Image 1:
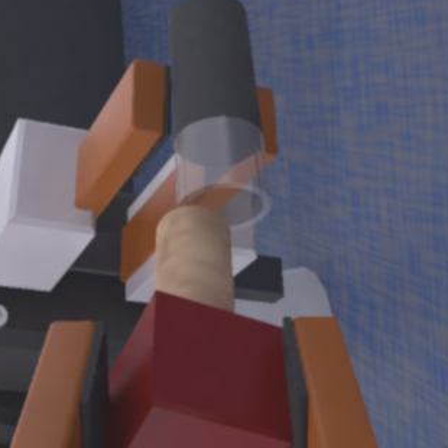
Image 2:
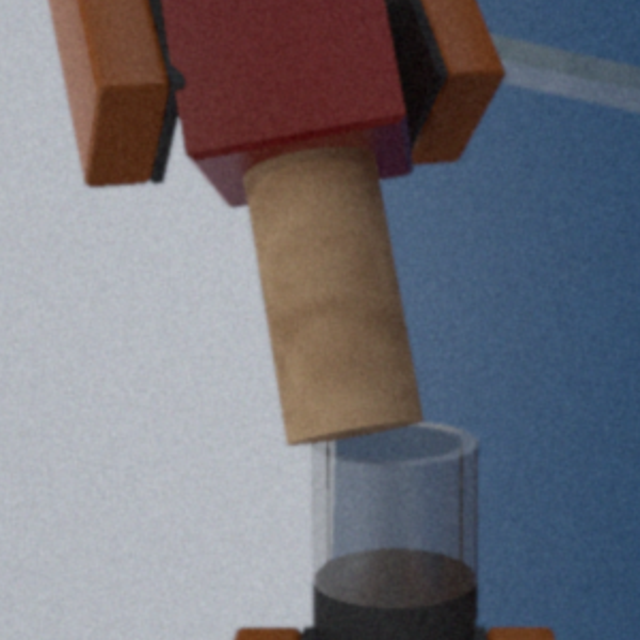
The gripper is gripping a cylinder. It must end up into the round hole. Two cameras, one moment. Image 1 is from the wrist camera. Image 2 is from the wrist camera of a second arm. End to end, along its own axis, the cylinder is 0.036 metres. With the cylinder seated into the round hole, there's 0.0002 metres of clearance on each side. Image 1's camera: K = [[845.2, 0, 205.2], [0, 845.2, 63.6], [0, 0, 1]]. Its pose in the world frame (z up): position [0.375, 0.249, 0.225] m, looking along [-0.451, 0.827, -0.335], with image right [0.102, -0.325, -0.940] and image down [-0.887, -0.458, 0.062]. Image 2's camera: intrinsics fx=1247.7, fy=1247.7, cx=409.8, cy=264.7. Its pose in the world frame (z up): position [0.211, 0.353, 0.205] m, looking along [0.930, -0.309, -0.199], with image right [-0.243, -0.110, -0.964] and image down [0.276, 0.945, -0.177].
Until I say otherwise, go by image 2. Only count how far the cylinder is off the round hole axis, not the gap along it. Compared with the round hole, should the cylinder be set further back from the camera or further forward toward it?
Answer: Further back
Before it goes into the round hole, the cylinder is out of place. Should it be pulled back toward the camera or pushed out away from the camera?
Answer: Pushed out
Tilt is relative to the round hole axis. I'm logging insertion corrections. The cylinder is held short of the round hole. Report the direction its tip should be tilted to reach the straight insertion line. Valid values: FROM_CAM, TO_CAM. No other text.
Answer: FROM_CAM
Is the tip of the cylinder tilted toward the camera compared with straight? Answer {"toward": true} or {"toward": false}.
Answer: {"toward": true}
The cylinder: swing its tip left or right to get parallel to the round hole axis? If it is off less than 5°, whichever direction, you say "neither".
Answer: left
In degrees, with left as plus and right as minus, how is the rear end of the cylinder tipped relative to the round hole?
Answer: +10°
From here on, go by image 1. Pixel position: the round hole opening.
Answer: [224, 207]
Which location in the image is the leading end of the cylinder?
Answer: [193, 233]
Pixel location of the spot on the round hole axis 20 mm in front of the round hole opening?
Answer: [237, 350]
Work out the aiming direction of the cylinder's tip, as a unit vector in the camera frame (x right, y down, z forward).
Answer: [-0.01, -0.50, 0.87]
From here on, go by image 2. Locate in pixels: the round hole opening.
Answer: [394, 441]
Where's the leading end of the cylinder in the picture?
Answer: [355, 432]
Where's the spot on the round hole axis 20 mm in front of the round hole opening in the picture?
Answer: [394, 185]
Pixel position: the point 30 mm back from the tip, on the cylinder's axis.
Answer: [289, 53]
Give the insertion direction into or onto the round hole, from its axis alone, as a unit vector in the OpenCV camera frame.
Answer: [0.00, 0.99, 0.12]
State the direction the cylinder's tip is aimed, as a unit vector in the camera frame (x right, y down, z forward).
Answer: [0.18, 0.97, -0.18]
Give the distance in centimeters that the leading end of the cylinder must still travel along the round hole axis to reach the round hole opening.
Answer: 0.2 cm
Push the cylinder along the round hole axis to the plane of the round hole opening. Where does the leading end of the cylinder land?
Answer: [355, 458]
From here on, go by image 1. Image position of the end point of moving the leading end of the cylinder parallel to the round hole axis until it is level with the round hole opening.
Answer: [192, 221]
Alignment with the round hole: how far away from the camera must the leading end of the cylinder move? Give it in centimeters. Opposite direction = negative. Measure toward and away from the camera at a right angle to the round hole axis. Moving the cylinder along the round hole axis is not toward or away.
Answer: -0.3
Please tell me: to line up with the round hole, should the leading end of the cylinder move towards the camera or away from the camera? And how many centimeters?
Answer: towards, 0.3 cm
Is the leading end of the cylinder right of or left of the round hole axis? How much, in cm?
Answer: left, 0.5 cm
